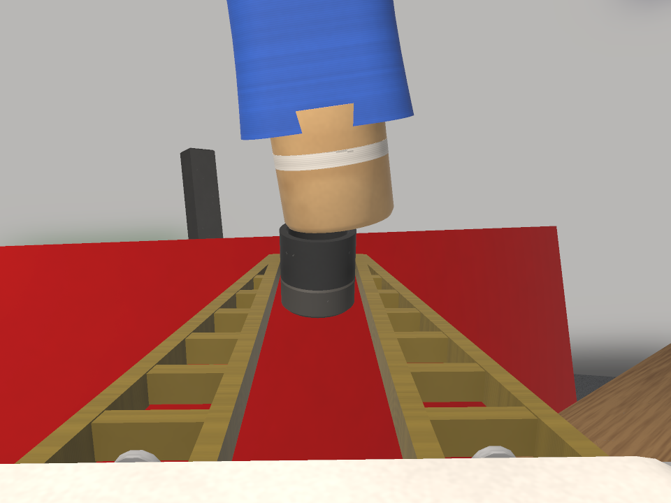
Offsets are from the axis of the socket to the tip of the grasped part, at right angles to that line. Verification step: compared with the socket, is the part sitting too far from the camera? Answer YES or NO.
NO
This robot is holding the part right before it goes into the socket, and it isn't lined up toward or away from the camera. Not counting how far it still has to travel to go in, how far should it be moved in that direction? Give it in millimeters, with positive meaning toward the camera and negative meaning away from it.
-74.0 mm
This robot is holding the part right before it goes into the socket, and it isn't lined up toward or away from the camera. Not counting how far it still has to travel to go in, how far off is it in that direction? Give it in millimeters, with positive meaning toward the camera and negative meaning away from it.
+74.0 mm
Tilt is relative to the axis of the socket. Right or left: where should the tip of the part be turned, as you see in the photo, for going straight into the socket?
left
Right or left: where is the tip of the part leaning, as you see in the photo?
right
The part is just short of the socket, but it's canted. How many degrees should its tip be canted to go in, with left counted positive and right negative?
+8°
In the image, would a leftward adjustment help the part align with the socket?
Yes
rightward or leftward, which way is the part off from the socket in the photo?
rightward
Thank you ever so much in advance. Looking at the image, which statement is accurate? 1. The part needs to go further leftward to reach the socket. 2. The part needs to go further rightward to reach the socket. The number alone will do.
1
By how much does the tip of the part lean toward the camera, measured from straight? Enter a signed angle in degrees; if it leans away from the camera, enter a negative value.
4°
